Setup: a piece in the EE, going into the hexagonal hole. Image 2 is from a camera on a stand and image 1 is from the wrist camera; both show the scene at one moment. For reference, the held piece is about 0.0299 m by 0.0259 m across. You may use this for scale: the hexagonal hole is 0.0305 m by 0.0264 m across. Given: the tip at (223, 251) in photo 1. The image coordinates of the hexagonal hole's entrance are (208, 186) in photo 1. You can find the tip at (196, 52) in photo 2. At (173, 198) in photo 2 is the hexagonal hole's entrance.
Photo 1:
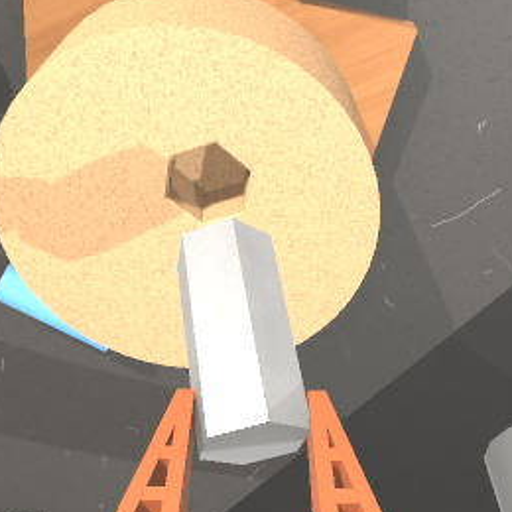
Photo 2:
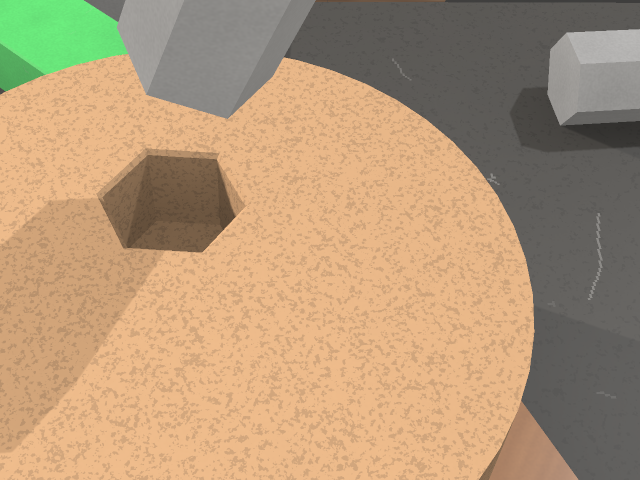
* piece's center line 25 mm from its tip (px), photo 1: (235, 323)
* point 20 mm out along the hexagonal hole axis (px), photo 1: (203, 216)
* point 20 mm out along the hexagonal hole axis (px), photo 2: (166, 130)
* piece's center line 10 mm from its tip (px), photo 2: (212, 17)
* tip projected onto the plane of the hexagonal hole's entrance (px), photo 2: (205, 187)
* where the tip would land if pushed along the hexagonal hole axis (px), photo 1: (229, 190)
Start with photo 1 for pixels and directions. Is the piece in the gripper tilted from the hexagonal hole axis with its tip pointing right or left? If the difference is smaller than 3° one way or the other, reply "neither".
left
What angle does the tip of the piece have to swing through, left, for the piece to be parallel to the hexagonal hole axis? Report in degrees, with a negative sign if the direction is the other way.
-13
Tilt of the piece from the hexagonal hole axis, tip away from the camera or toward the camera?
toward
